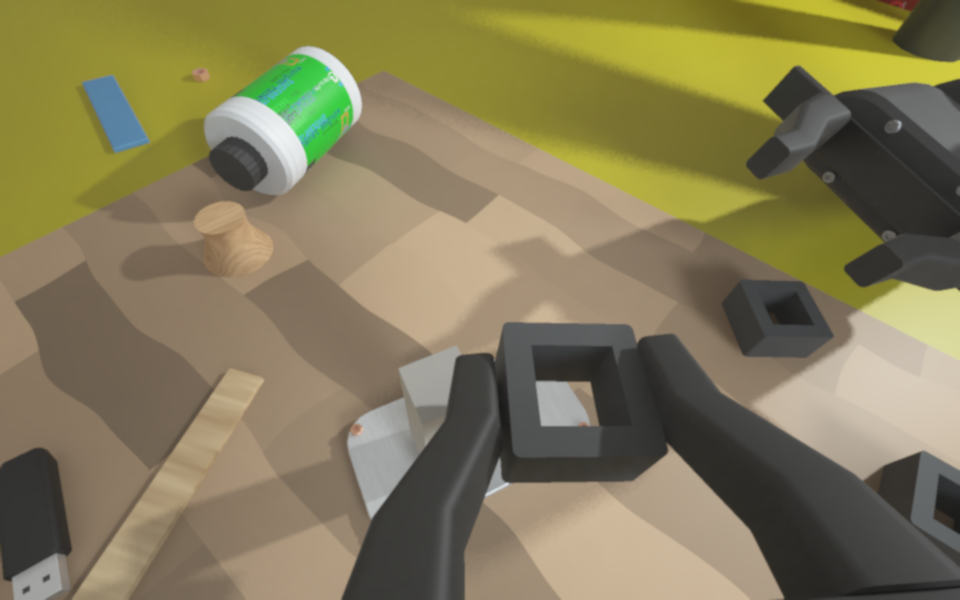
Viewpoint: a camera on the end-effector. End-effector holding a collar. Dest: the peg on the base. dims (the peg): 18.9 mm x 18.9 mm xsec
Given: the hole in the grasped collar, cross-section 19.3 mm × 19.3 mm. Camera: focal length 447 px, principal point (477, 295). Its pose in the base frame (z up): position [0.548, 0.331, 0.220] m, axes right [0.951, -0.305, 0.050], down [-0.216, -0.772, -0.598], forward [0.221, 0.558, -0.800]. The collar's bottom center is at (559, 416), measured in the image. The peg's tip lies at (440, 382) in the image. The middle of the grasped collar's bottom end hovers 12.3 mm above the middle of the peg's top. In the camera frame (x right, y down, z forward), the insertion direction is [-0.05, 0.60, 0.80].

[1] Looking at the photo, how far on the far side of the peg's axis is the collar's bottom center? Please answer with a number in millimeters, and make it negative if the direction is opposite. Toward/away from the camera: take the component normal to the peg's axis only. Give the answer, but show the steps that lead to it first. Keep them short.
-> Bottom at (559, 416), peg at (440, 382)
Gap along the axis ≈ 12.3 mm
Pushed straight on, it lands at (551, 433)
Its miss has a component of 25.7 px to the near side
Scale that way ≈ 3.35 px/mm
Offset = 25.7 / 3.35 = 7.7 mm
Answer: -7.7

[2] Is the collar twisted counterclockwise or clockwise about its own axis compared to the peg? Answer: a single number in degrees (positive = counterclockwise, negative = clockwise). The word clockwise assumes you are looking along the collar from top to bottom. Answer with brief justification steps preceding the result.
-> Across its bottom, its midline runs from (497, 416) to (621, 416)
Matched to the peg, that would run from (504, 442) to (610, 392)
So it's rolled about 24° clockwise
Answer: -24

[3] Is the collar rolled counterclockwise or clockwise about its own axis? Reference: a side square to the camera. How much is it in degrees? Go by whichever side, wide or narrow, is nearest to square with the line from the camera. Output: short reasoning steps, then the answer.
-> Across its bottom, its midline runs from (497, 416) to (621, 416)
Square to the camera, that would run from (506, 382) to (618, 453)
So it's rolled about 36° counterclockwise
Answer: Counterclockwise, 36 degrees

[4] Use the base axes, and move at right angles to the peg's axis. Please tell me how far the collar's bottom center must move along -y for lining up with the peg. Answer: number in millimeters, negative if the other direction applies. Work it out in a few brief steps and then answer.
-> Move right ≈ -33.3 mm, along [0.87, -0.50, 0.00]
Move to the far side ≈ 7.7 mm, along [0.50, 0.87, 0.00]
y: -33.3 × -0.5 + 7.7 × 0.87 = 23.3 mm
Answer: -23.3

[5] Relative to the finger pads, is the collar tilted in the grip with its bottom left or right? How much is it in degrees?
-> Left, 11 degrees

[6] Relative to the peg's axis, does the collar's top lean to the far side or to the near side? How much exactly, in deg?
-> Far side, 1 degree

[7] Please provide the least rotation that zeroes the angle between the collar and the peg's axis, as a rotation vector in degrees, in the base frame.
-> [0, -2, 0]

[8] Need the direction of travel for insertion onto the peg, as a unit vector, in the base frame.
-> [0.00, 0.00, -1.00]

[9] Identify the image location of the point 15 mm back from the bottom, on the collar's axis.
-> (575, 390)

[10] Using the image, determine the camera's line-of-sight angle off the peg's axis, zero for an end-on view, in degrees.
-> 26 degrees

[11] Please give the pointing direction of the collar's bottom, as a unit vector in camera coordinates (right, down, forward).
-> [-0.08, 0.61, 0.79]

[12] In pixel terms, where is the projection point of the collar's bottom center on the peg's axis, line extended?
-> (439, 362)

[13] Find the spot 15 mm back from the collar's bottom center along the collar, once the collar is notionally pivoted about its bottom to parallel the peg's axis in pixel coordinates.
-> (573, 391)
